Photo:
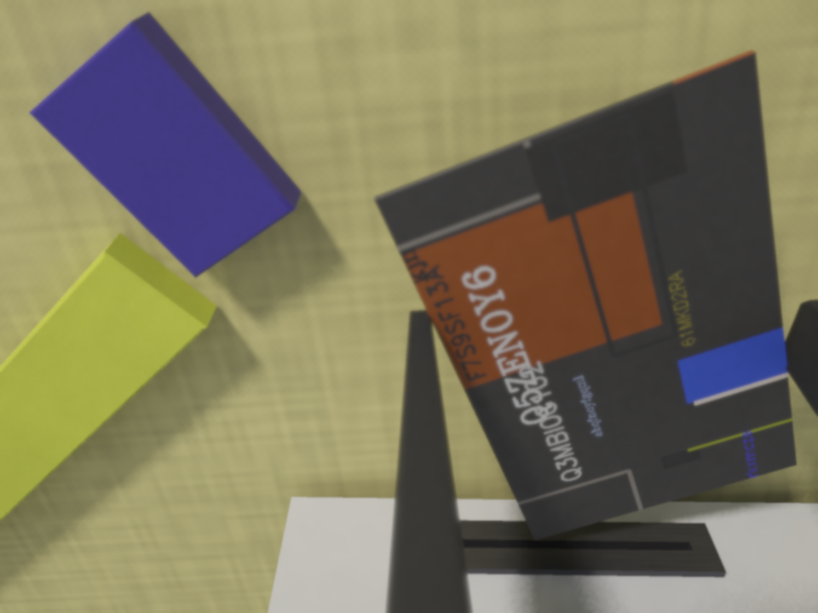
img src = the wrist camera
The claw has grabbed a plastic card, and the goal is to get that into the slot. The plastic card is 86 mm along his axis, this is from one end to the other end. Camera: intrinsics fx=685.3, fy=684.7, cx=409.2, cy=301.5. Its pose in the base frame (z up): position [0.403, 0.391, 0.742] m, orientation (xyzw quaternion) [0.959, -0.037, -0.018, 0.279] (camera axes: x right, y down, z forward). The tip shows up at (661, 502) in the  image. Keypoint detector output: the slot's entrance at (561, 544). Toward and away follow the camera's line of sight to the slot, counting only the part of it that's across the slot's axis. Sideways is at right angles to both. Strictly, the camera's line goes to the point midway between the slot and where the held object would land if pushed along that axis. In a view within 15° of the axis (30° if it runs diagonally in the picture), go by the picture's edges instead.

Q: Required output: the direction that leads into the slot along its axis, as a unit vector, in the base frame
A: [-0.08, -1.00, 0.00]

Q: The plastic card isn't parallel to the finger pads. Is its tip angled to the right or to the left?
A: Right

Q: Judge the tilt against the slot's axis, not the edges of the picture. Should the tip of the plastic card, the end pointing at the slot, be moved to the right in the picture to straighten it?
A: No

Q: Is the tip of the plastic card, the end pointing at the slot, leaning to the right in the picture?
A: Yes

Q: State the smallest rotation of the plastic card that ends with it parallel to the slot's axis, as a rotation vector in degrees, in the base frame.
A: [-3, 0, -22]

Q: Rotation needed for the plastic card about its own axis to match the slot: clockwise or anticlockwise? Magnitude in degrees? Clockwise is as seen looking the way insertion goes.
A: Clockwise, 4 degrees

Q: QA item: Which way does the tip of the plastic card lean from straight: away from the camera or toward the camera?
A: The tip leans 12° away from the camera.

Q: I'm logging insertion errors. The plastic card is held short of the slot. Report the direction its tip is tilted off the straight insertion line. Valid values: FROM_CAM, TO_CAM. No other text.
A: FROM_CAM

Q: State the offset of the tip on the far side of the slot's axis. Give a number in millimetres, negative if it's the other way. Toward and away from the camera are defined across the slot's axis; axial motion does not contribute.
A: 8.0

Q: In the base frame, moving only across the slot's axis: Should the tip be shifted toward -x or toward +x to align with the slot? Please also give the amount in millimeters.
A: -x, 18.8 mm
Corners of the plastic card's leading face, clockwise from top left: (540, 535), (787, 464), (789, 467), (541, 539)
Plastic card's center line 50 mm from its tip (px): (609, 321)
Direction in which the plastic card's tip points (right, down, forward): [0.37, 0.76, 0.54]
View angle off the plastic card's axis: 36 degrees
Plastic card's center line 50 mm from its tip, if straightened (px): (721, 295)
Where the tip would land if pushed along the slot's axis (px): (649, 543)
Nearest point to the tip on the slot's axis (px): (569, 504)
